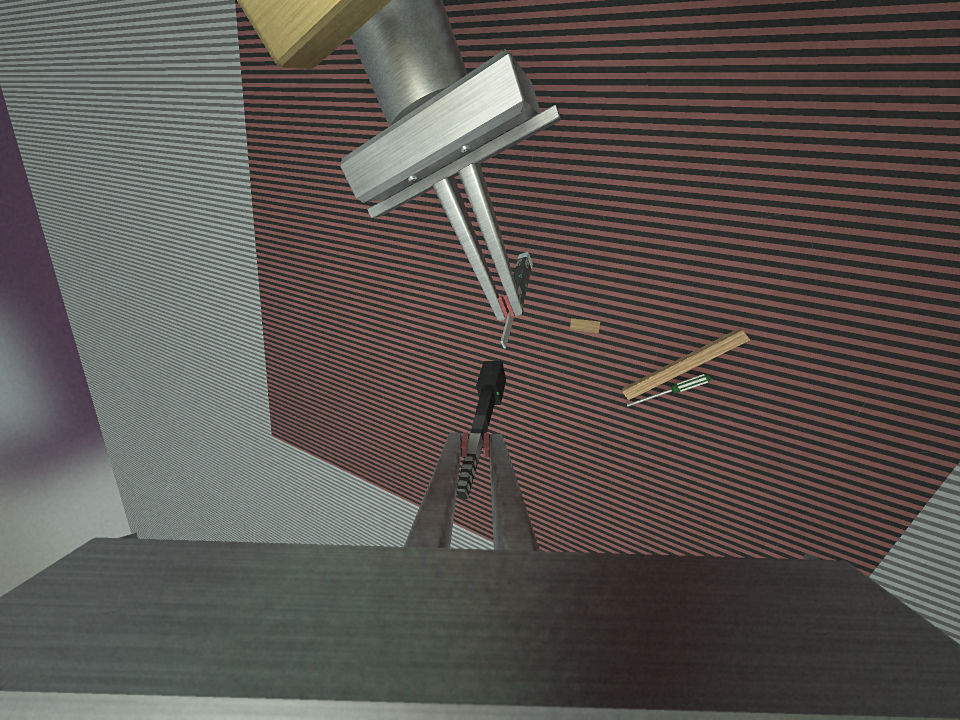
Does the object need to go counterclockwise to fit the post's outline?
Yes

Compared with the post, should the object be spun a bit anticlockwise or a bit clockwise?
anticlockwise

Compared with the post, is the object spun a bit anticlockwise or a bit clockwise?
clockwise

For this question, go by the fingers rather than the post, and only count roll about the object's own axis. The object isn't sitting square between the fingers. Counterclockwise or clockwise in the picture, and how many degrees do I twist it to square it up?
Clockwise, 13°

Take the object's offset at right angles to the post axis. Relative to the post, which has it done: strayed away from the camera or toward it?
toward

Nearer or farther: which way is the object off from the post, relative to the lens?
Nearer

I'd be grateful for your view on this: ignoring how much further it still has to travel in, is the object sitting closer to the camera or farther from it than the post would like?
closer
